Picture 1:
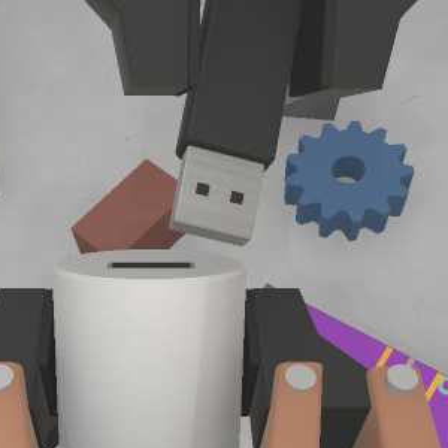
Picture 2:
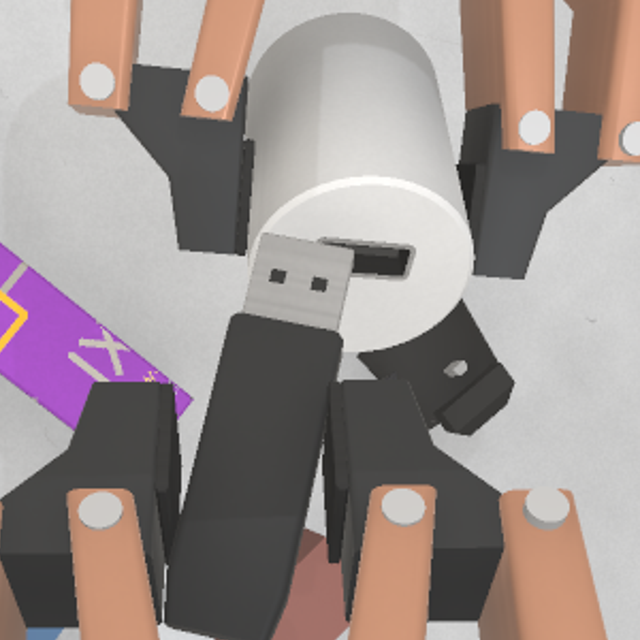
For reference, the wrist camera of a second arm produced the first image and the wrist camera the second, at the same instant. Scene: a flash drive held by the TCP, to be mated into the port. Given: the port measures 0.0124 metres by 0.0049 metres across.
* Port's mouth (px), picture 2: (363, 259)
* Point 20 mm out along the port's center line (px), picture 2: (375, 364)
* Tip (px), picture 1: (209, 234)
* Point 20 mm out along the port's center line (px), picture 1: (151, 134)

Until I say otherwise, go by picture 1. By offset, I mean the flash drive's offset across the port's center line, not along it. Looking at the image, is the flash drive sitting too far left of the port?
No

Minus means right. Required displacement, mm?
9 mm

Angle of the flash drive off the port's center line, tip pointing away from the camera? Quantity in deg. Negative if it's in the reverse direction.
-26

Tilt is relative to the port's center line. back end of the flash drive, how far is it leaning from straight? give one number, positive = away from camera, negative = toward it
+26°
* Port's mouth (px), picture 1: (150, 265)

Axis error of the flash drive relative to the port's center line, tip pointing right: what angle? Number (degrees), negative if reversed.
-10

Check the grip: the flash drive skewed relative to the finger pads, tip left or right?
Left

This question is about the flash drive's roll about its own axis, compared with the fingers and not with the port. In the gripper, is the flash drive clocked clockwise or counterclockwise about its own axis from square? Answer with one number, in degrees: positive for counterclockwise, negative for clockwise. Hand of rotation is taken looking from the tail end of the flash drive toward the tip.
3
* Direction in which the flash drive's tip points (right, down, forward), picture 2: [0.22, -0.95, 0.23]
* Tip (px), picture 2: (308, 248)
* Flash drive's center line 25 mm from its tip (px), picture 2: (265, 430)

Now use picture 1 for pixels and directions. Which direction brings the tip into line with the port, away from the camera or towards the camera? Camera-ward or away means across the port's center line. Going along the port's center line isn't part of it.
Away

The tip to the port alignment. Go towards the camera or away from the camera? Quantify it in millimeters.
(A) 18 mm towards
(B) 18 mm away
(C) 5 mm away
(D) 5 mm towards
C
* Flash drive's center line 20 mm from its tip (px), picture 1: (232, 111)
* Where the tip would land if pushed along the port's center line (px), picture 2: (306, 220)

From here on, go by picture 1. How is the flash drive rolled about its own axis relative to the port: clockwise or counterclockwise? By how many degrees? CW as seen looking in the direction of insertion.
7 deg counterclockwise
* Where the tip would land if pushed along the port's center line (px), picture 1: (208, 271)
